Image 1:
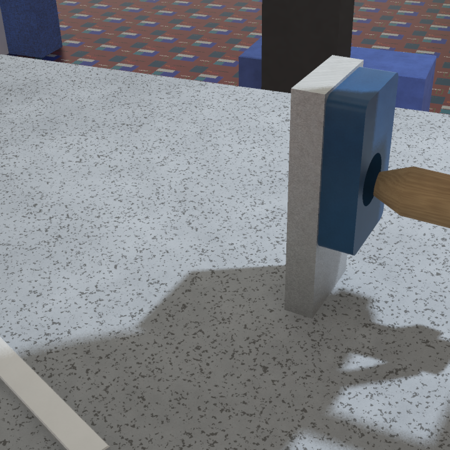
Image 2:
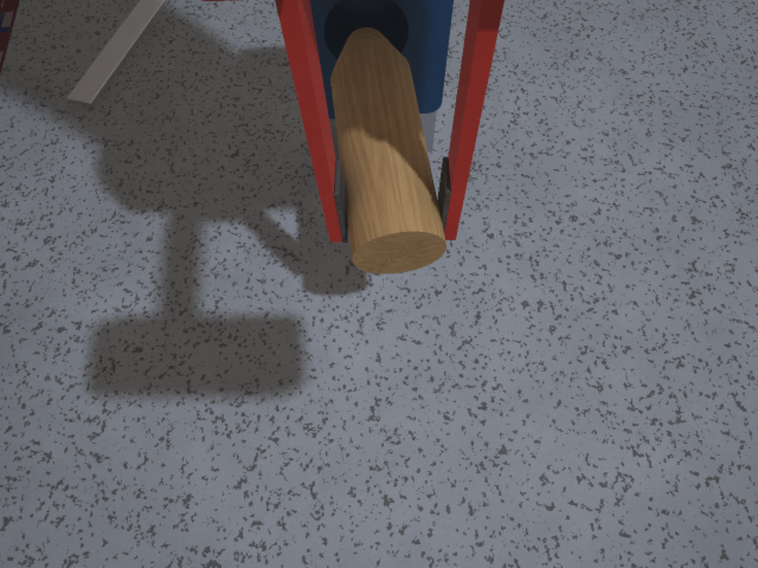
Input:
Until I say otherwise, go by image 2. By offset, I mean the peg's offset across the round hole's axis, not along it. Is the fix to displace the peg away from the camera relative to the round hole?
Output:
No

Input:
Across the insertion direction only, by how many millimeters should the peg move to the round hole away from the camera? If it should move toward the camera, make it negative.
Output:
-1 mm

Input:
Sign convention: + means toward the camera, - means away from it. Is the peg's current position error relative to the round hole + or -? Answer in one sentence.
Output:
The error is -.

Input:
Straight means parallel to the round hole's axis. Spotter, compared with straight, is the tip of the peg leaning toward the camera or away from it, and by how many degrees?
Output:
Toward the camera, 3°

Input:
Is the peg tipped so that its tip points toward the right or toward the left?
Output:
Its tip points toward the left.

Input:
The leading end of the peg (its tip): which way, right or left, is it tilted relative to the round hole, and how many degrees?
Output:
Left, 5°

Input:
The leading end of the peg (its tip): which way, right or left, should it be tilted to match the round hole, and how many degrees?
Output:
Right, 5°
